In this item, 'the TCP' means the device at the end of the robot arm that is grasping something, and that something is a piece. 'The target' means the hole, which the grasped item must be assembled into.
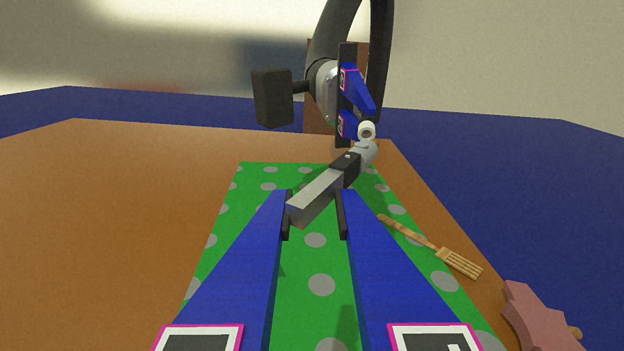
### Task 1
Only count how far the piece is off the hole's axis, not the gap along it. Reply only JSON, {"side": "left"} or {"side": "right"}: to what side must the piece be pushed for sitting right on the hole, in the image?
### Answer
{"side": "left"}
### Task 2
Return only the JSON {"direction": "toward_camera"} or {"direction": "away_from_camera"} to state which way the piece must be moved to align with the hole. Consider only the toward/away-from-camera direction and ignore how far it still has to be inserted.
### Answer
{"direction": "toward_camera"}
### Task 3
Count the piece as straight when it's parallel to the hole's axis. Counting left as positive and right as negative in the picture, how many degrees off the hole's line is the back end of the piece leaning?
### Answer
21°
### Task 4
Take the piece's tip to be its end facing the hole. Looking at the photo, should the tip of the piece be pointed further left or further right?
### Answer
It should be pointed further left.
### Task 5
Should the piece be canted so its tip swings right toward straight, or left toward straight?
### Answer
Left
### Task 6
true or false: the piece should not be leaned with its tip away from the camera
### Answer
true
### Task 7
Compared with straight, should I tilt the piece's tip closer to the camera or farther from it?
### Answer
Closer to the camera.
